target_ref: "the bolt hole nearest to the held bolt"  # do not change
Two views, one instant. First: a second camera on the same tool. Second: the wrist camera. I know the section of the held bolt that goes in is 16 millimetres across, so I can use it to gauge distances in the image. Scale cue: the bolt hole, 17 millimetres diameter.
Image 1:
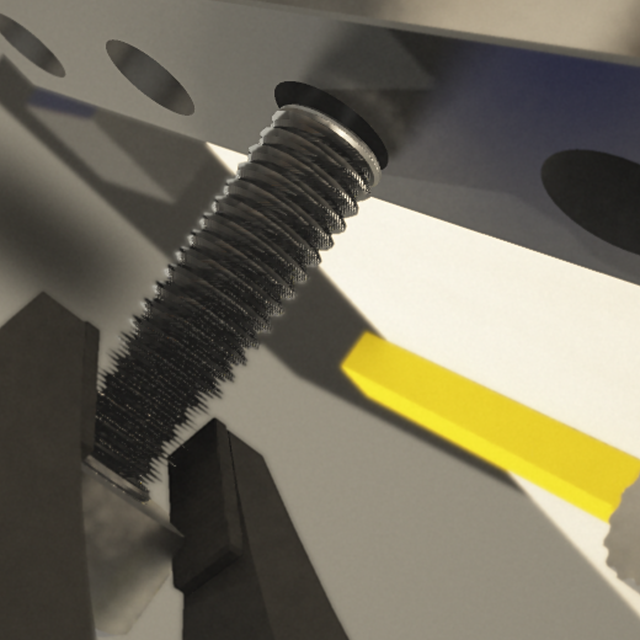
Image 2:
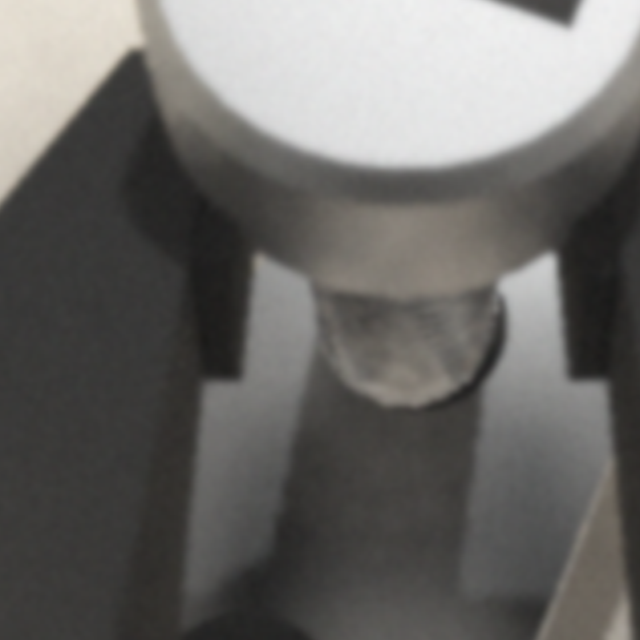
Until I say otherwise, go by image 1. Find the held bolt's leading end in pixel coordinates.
(330, 143)

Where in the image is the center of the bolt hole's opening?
(330, 127)

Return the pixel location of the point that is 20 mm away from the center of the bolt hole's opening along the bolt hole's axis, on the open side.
(236, 257)

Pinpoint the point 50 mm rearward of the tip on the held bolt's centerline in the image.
(95, 468)

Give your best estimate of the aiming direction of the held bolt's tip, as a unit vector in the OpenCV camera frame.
[0.59, -0.81, 0.00]

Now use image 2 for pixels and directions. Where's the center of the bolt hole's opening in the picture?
(415, 322)

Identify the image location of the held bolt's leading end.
(404, 324)

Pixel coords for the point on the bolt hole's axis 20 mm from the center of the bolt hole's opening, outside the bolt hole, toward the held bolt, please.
(417, 242)

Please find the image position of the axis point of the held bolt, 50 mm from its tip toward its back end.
(404, 68)

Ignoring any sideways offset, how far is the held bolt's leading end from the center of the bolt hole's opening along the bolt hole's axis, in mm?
1.6 mm

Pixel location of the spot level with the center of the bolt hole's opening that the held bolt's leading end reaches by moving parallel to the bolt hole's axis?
(404, 329)

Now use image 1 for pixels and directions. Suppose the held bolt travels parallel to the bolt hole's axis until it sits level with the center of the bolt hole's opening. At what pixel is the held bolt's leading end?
(338, 132)

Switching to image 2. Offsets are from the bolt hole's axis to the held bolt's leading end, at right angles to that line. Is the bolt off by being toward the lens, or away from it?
Toward the lens, 0.7 mm.

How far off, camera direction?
0.7 mm too close to the camera.

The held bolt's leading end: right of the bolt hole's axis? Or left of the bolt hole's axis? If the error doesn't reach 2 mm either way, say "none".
none

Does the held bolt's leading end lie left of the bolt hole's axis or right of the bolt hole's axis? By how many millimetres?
Left, 1.0 mm

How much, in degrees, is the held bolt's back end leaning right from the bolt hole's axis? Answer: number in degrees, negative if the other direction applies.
0.0
